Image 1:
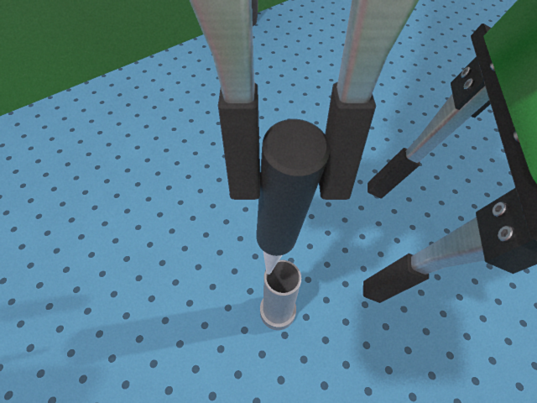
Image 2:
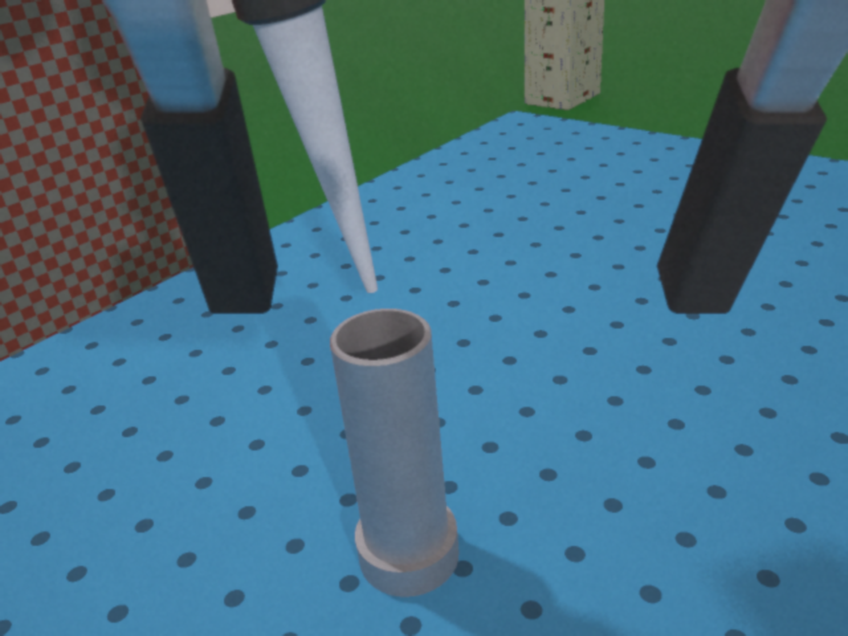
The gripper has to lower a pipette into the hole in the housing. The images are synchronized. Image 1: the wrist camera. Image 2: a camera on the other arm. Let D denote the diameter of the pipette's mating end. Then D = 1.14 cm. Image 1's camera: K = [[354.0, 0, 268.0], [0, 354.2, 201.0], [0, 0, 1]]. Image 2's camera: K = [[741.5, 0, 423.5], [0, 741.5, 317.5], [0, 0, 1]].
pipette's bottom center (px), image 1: (268, 272)
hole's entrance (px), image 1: (282, 276)
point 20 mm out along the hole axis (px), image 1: (284, 261)
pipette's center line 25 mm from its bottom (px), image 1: (271, 258)
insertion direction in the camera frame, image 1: [-0.02, 0.55, 0.83]
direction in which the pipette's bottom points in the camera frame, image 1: [-0.05, 0.43, 0.90]
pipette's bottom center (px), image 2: (372, 289)
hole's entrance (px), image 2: (380, 334)
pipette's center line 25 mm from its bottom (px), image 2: (337, 176)
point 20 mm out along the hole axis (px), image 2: (368, 241)
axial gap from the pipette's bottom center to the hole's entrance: 0.58 cm
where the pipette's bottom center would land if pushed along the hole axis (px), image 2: (375, 314)
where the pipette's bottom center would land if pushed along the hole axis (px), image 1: (268, 276)
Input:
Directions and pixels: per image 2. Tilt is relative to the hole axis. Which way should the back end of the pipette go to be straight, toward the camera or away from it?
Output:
Away from the camera, by 3°.
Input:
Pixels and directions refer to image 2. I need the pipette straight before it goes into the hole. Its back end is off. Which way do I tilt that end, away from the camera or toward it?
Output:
Away from the camera.
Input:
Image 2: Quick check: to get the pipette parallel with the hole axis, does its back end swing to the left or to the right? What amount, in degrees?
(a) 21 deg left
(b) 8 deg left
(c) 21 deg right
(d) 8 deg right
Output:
d
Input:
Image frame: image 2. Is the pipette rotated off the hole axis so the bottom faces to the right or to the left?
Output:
right
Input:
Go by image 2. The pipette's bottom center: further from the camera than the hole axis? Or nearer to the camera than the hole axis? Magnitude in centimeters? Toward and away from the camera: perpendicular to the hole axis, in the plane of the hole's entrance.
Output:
0.76 cm further
